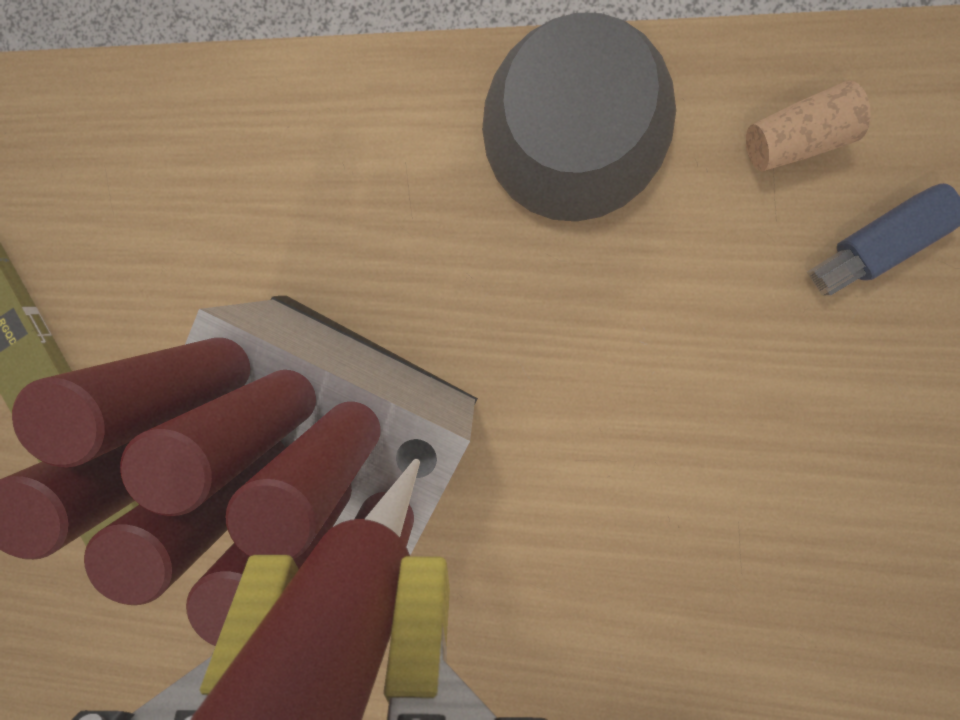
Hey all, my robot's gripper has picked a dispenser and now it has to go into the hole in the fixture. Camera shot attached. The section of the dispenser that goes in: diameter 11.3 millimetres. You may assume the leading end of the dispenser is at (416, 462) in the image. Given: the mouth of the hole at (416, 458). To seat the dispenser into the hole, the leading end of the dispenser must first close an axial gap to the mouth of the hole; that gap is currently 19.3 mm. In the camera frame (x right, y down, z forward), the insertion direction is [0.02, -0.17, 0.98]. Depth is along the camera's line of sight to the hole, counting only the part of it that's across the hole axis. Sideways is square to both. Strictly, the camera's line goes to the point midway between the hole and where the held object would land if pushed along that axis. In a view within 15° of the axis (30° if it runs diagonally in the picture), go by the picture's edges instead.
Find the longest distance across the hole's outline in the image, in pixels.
41 px

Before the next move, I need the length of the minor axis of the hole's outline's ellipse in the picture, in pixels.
38 px

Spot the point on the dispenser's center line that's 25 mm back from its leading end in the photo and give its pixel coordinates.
(398, 497)

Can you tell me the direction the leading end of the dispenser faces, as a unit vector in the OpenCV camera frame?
[0.07, -0.17, 0.98]

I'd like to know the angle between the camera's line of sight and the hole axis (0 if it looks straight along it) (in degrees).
23°

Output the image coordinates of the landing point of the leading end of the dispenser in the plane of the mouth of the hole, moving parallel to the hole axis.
(424, 441)

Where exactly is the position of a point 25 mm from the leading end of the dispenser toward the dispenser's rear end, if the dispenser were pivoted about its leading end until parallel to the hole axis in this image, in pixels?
(402, 498)

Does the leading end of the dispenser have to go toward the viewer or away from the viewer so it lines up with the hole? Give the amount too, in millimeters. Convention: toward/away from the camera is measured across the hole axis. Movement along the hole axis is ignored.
away, 7.0 mm

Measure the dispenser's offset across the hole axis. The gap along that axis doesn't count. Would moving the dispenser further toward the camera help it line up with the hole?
No

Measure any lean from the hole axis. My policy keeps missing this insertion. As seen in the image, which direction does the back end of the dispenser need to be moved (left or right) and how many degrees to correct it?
Right, 3 degrees

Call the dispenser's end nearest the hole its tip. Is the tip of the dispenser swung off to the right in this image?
Yes.

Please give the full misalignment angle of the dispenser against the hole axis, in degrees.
3°
